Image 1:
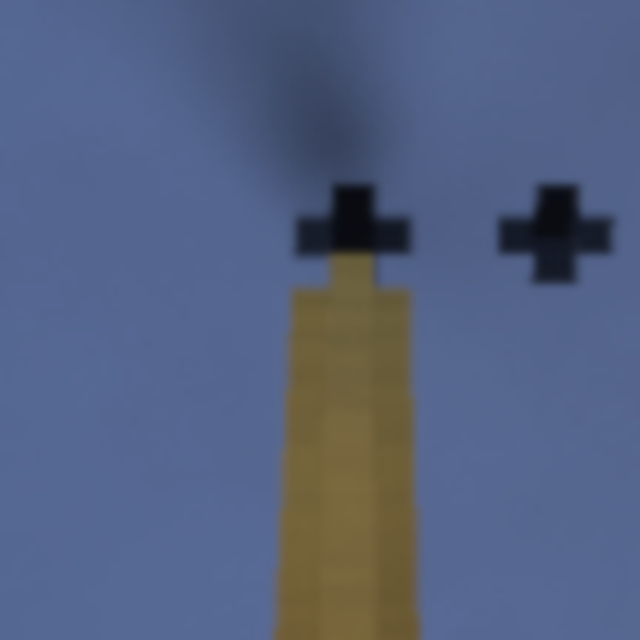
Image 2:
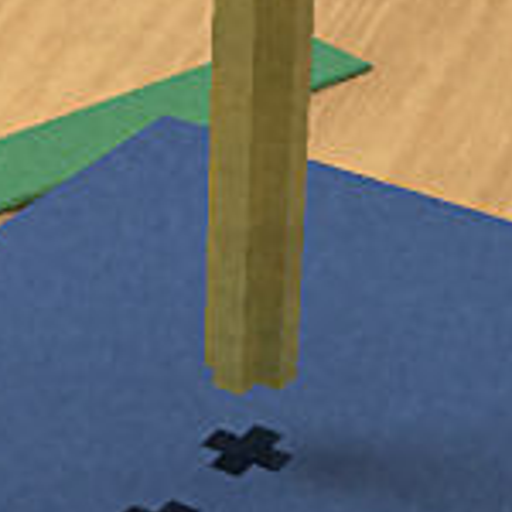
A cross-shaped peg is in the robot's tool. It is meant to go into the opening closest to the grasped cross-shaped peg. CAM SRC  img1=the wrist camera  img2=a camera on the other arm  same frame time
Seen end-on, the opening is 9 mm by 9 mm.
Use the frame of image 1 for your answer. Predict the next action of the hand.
It's lined up and straight, so push it straight in.
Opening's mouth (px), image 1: (353, 236)
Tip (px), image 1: (350, 307)
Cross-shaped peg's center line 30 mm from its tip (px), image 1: (347, 582)
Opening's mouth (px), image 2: (247, 450)
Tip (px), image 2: (250, 370)
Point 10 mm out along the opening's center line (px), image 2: (249, 367)
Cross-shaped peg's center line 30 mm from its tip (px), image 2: (260, 99)
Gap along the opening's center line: 9.6 mm
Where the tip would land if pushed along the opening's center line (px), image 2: (248, 450)
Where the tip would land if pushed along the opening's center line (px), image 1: (351, 235)
